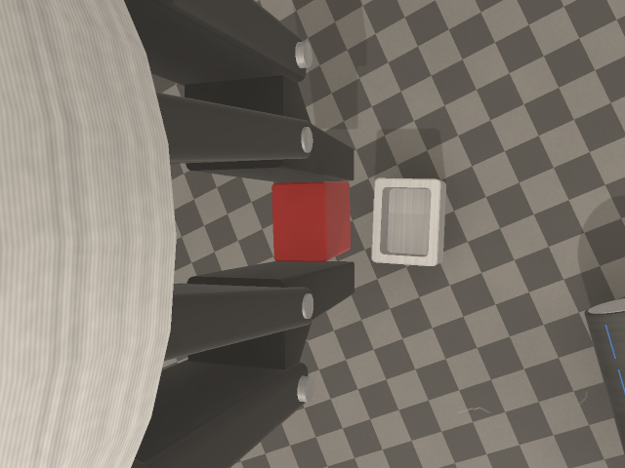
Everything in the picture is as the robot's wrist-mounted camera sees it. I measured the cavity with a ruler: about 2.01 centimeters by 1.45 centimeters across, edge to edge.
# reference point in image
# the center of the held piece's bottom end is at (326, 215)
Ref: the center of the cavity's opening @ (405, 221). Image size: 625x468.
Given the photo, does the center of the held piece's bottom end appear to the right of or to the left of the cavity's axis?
left
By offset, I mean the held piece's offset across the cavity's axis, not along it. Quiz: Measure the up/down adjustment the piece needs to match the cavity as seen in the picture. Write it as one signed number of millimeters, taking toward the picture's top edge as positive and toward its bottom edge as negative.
-1.8 mm
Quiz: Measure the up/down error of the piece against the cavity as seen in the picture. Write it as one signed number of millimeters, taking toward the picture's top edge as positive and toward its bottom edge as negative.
+1.8 mm
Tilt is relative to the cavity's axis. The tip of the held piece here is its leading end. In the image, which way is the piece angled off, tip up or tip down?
Tip up
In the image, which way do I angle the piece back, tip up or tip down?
Tip down
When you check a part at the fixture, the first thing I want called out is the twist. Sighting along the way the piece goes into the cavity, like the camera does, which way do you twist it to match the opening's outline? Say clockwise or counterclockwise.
clockwise
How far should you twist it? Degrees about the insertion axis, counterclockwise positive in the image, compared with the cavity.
-3
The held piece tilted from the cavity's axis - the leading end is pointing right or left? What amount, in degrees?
3° left
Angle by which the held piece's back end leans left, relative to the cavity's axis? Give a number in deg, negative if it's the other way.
-3
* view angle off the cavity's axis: 12°
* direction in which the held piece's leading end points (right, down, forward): [0.30, -0.10, 0.95]
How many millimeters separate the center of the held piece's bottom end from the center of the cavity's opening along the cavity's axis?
Can't tell exactly when looking along the axis: probably 11 to 30 mm. A look from the side would settle it.
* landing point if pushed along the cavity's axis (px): (343, 215)
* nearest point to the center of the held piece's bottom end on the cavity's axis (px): (393, 222)
